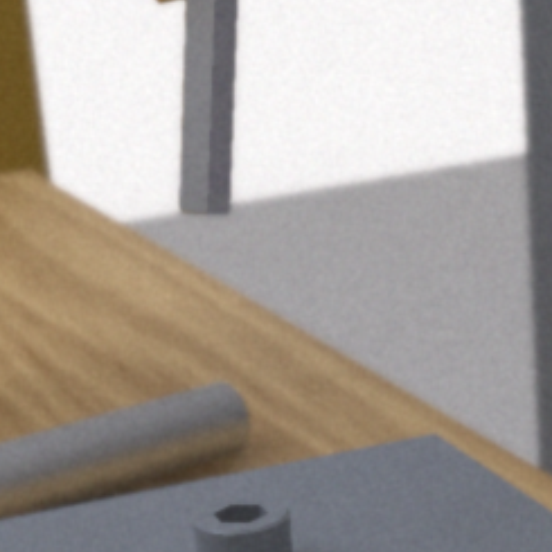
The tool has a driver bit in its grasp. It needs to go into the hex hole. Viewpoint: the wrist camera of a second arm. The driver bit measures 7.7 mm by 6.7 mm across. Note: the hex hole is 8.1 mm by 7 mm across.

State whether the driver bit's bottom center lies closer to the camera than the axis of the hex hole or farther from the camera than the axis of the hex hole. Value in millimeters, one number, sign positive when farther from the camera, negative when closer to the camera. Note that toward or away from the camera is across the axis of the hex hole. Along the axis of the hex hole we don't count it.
0.1
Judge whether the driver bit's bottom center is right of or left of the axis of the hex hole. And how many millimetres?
0.8 mm left
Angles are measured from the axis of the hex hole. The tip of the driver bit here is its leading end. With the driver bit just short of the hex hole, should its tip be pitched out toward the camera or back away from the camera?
Back away from the camera
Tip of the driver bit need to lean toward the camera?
No
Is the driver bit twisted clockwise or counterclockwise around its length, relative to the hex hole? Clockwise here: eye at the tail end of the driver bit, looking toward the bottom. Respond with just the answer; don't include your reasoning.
Clockwise
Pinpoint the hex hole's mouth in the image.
(240, 513)
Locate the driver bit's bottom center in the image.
(204, 213)
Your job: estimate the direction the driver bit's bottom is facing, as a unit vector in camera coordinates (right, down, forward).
[-0.03, 0.98, 0.19]
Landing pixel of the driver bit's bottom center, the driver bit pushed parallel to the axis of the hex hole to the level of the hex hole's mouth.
(234, 513)
